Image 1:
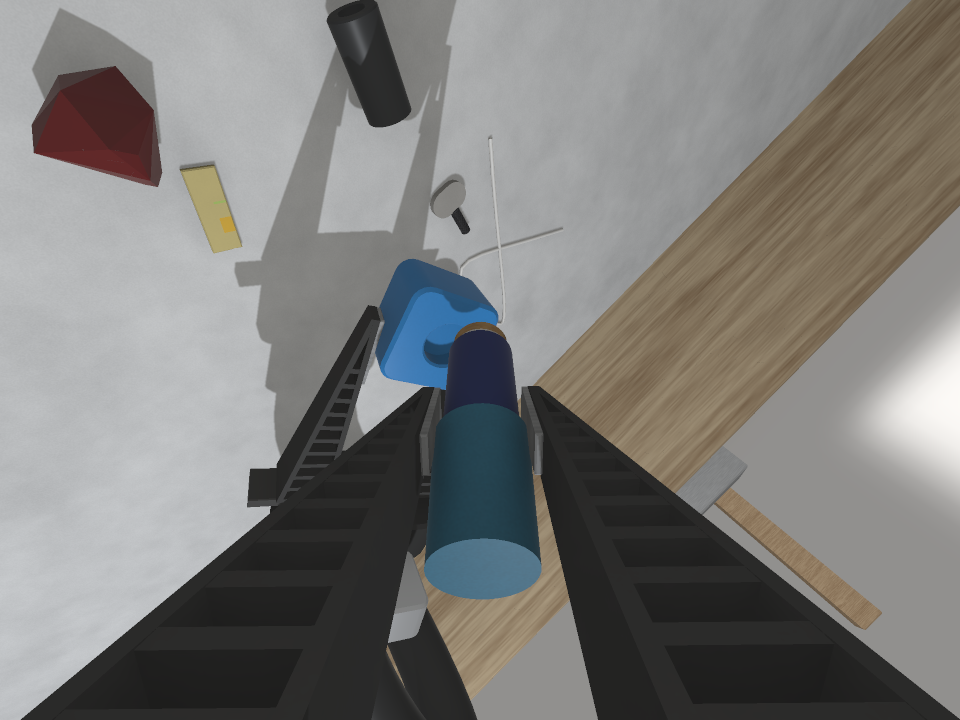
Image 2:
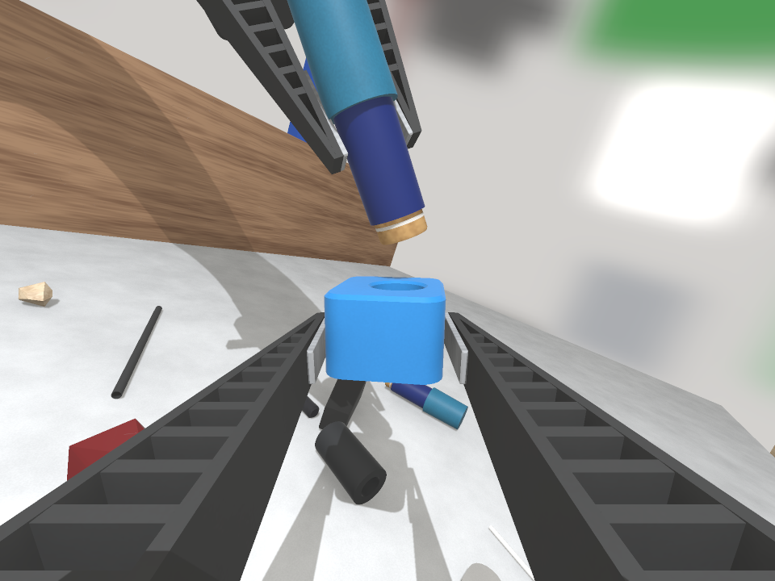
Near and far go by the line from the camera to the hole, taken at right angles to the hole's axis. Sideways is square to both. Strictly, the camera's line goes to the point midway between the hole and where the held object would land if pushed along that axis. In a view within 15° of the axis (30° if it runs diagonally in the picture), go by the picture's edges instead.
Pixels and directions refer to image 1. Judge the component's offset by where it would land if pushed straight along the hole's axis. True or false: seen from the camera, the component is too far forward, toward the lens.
True

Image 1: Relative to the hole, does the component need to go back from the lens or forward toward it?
Back from the lens, 7.1 mm.

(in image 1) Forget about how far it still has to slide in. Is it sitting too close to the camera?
Yes

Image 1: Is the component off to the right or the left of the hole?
It's off to the right.

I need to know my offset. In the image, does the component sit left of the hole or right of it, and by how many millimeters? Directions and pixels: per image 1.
Right of it, 11.3 mm

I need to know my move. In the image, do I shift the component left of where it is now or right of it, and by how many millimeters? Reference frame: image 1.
Left of it, 11.3 mm

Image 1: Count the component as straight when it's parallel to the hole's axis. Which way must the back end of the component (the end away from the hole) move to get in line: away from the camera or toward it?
Away from the camera

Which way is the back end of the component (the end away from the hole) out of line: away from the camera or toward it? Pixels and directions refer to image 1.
Toward it

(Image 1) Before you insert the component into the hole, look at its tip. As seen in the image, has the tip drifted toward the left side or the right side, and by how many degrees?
The right side, 18.4 degrees

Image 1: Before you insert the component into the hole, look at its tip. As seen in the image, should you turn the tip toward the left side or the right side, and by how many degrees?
The left side, 18.4 degrees

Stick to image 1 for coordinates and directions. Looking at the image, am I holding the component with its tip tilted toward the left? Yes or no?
No
